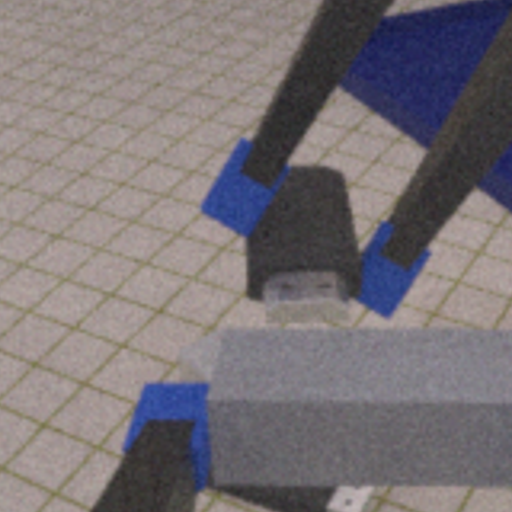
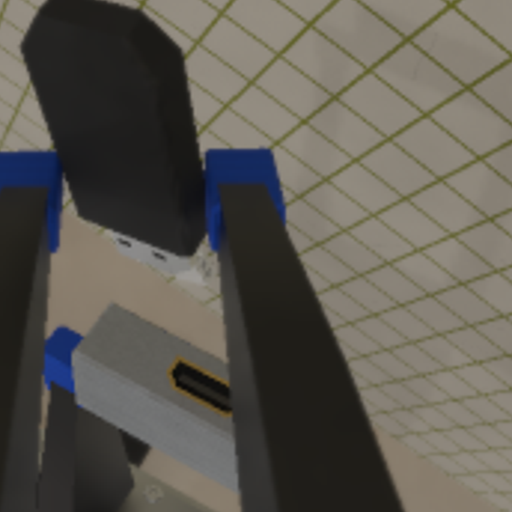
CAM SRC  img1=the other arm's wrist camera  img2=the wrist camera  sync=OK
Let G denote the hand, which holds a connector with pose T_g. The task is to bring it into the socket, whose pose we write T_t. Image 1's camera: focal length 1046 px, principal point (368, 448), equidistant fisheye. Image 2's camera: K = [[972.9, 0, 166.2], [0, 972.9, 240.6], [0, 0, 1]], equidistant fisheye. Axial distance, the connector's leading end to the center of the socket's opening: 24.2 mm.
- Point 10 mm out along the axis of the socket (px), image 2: (211, 360)
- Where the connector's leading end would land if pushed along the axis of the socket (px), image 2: (151, 333)
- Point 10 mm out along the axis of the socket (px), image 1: (395, 330)
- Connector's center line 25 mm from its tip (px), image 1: (299, 237)
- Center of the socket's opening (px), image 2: (208, 389)
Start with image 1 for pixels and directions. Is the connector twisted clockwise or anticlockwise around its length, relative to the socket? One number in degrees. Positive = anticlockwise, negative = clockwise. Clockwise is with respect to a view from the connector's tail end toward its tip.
2
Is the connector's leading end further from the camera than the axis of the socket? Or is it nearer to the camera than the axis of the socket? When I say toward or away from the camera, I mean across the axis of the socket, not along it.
Further
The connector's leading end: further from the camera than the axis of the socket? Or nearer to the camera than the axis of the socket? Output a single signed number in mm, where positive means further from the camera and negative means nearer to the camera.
5.0
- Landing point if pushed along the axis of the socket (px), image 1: (299, 389)
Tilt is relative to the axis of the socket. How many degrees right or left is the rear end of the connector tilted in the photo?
7° left.
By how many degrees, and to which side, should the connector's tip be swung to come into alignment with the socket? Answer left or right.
7 degrees, left
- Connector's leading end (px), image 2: (153, 253)
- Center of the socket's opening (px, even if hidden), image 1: (396, 364)
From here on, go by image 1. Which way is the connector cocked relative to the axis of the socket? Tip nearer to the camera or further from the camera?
Further
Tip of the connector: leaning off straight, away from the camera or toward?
Away
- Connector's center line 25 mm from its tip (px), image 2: (126, 152)
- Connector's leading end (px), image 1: (308, 312)
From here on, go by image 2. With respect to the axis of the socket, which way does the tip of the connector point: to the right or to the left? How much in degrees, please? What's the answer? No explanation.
9° right
